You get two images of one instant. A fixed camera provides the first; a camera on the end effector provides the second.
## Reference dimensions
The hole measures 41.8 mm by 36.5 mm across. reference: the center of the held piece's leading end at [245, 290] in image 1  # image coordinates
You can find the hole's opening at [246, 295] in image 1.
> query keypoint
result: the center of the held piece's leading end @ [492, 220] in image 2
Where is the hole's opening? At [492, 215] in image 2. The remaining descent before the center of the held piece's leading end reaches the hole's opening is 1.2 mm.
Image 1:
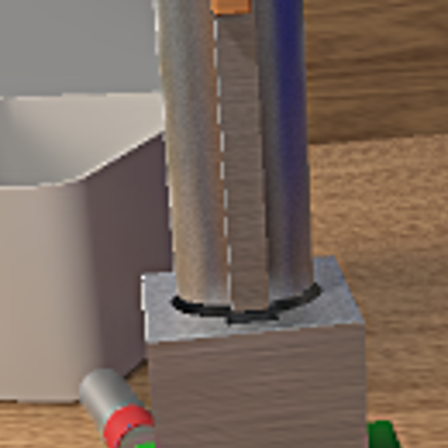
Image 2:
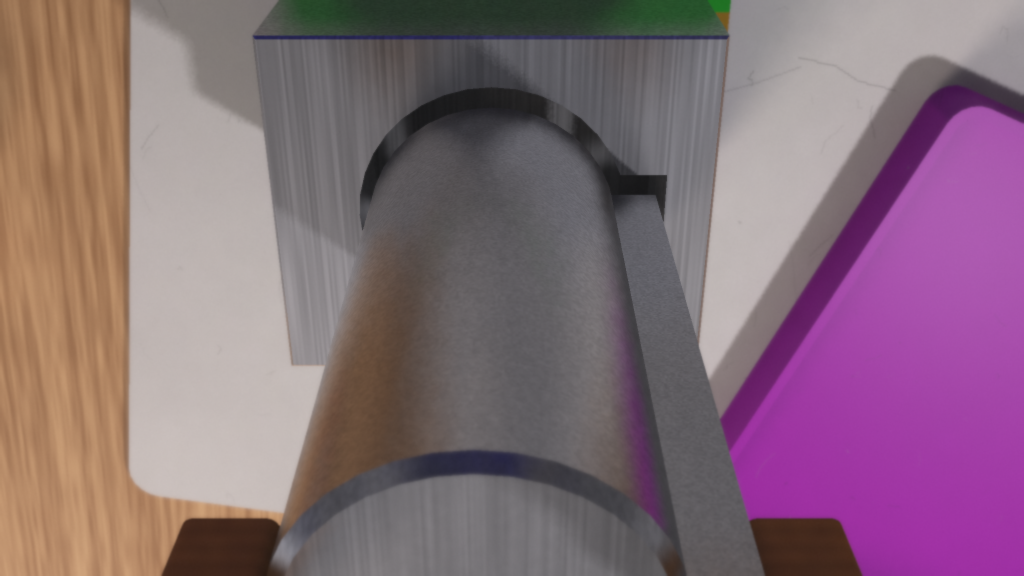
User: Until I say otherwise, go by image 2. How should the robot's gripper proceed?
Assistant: It's lined up and straight, so guide it straight in.
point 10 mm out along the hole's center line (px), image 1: [243, 253]
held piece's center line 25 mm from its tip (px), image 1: [238, 182]
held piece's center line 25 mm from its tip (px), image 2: [489, 312]
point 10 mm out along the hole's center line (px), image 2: [491, 248]
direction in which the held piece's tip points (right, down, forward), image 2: [0.00, -0.48, 0.88]
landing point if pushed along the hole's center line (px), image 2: [492, 216]
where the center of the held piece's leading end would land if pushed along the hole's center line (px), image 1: [245, 295]
